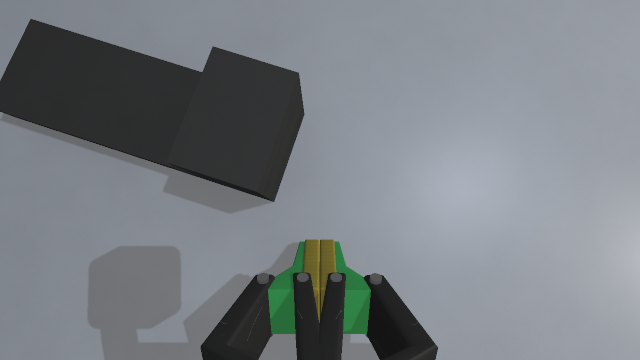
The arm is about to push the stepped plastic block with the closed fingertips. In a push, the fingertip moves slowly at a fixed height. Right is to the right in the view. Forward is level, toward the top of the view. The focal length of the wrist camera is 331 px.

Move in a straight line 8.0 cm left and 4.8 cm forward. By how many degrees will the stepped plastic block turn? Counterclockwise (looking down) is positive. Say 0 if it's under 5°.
0

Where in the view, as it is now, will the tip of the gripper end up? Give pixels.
(156, 161)

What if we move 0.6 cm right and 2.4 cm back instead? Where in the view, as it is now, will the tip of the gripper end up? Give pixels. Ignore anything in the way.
(333, 315)
